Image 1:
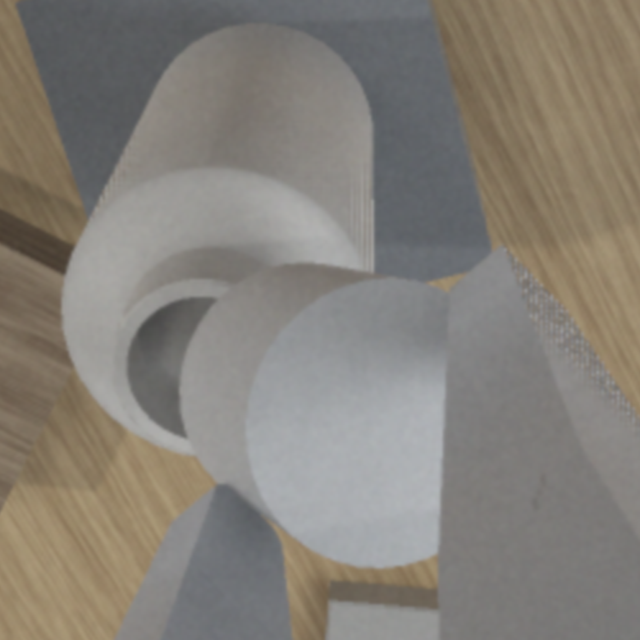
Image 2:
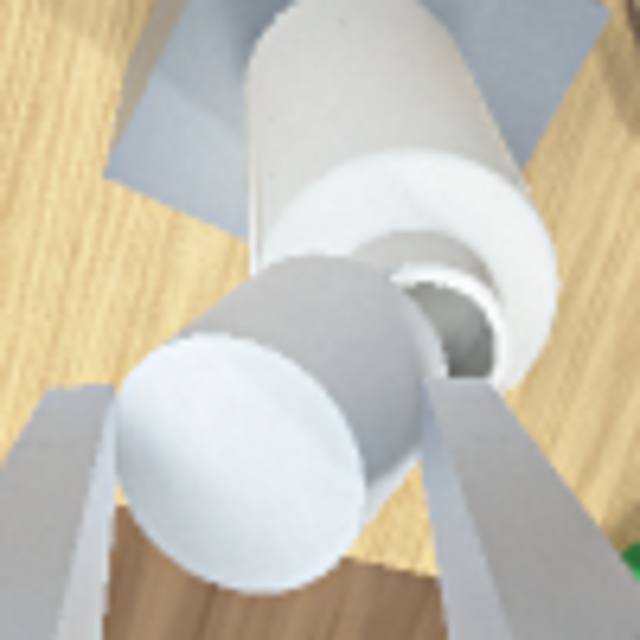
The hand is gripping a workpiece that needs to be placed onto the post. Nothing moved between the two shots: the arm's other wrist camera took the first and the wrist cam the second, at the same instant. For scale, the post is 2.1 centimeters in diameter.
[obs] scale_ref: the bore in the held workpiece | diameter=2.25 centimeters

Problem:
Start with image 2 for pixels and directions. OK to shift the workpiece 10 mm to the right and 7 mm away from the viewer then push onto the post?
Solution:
Not yet. Tilt the workpiece's back end 24° to the right and 8° away from the viewer, pivoting on its leading end. Then make that move, and push it straight on.
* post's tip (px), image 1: [204, 370]
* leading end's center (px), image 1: [301, 388]
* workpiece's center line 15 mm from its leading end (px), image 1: [351, 409]
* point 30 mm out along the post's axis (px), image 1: [175, 493]
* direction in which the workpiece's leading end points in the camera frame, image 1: [-0.24, -0.08, 0.97]
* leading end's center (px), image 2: [331, 371]
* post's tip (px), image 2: [420, 353]
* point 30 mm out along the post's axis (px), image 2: [452, 489]
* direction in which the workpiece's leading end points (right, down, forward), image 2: [0.49, -0.33, 0.81]
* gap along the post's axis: 14 mm
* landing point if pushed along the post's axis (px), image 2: [324, 316]
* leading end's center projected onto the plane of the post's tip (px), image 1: [306, 338]
